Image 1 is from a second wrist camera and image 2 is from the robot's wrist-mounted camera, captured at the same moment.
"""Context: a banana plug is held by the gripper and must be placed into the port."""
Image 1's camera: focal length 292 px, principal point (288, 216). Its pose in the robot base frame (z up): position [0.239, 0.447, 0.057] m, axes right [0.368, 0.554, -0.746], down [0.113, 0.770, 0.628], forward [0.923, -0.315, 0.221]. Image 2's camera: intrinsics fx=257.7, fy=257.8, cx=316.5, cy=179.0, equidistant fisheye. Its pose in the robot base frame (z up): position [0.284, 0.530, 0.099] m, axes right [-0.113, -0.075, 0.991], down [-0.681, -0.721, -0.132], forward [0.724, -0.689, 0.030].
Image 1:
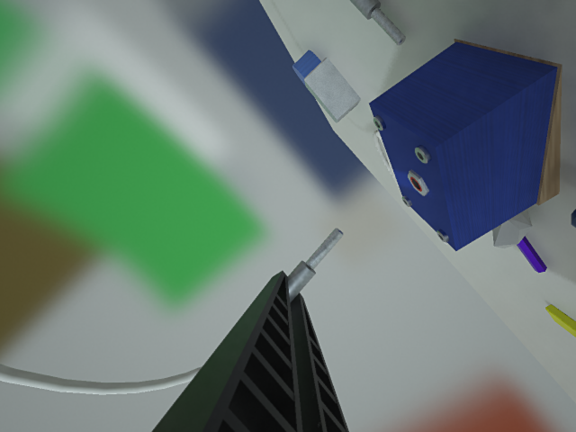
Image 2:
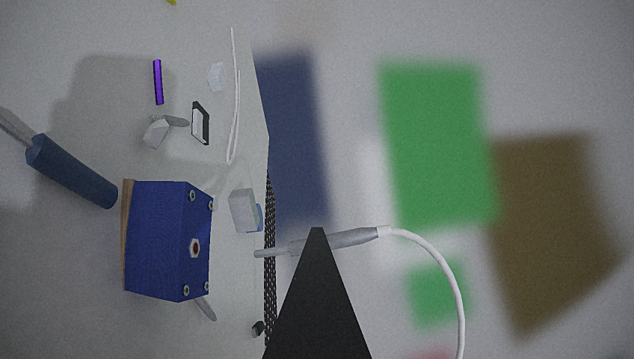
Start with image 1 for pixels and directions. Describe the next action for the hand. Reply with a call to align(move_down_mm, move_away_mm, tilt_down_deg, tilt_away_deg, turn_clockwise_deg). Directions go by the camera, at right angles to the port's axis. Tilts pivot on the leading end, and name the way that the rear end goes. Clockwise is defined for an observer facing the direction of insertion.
align(0.8, 0.4, -16, 0, 0)
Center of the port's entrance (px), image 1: (416, 184)
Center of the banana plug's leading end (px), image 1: (340, 230)
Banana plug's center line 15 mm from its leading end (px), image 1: (313, 261)
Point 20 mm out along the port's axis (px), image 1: (367, 215)
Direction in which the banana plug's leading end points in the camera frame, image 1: [0.64, -0.76, -0.08]
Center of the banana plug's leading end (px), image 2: (255, 254)
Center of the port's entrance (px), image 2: (195, 248)
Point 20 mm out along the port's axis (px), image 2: (232, 251)
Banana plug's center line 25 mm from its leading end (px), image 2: (305, 246)
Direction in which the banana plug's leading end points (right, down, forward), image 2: [-0.96, 0.23, 0.16]
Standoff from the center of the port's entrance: 31.3 mm
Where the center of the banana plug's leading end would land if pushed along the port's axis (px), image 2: (195, 249)
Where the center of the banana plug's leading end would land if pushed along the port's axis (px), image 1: (415, 182)
